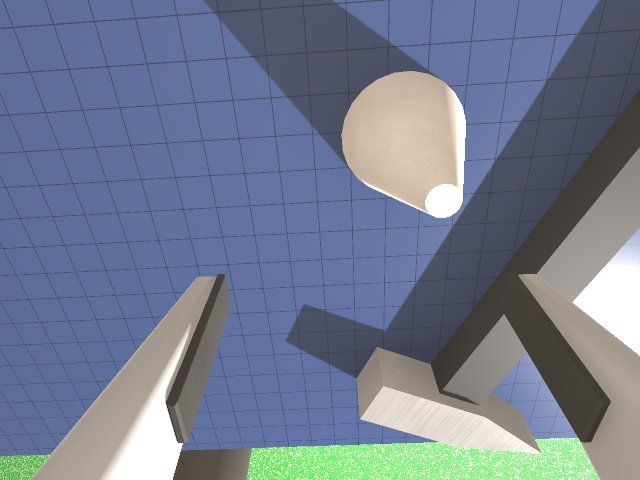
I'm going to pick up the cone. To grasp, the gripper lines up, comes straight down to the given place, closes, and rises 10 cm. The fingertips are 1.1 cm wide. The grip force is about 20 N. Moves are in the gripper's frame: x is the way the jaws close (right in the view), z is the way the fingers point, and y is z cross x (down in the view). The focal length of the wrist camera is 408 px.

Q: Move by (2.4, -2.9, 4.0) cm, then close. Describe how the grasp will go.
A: It slips out as the fingers close.

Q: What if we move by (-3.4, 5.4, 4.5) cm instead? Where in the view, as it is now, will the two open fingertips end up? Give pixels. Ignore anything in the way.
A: (186, 331) and (355, 331)

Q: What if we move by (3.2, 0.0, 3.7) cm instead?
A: (346, 224) and (557, 222)

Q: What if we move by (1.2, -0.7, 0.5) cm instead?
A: (273, 259) and (547, 257)

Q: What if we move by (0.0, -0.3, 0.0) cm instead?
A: (227, 282) and (505, 280)
